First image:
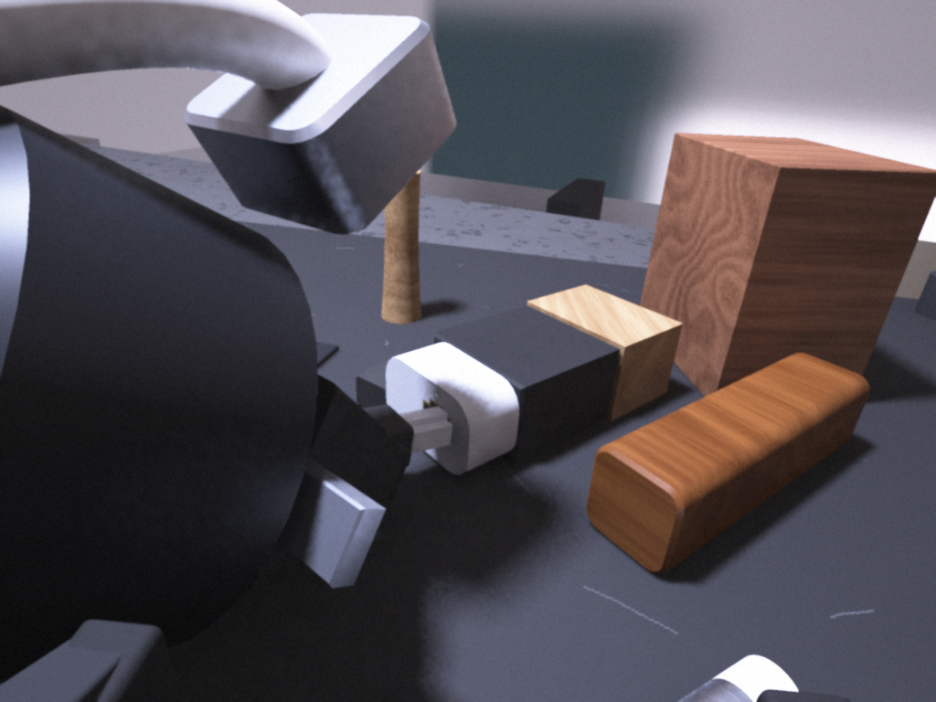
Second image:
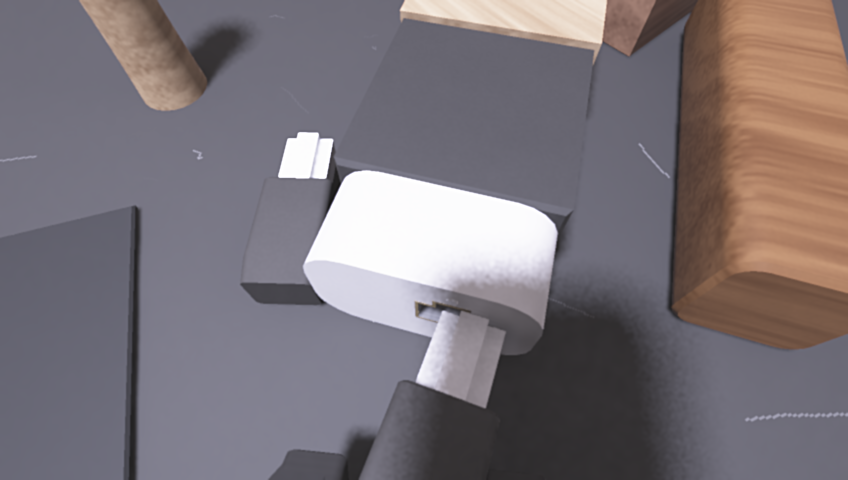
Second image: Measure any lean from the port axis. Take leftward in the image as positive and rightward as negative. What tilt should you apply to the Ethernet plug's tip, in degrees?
4°
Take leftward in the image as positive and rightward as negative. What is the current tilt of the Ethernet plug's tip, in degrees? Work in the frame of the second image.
-4°
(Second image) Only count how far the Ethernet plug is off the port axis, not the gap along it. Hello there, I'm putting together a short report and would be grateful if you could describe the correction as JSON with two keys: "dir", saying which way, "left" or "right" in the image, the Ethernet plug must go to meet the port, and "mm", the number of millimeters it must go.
{"dir": "left", "mm": 4.4}
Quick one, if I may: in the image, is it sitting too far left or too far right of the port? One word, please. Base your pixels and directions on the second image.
right
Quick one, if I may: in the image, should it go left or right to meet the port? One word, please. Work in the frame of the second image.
left
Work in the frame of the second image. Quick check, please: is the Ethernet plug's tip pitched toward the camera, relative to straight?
No
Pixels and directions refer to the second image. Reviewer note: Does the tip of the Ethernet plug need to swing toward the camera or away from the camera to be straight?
The tip needs to swing 8° toward the camera.
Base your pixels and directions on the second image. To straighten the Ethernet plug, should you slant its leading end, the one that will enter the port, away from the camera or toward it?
toward
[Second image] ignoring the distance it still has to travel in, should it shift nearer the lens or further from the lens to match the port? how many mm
further from the lens, 0.9 mm
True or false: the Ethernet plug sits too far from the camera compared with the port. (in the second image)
False
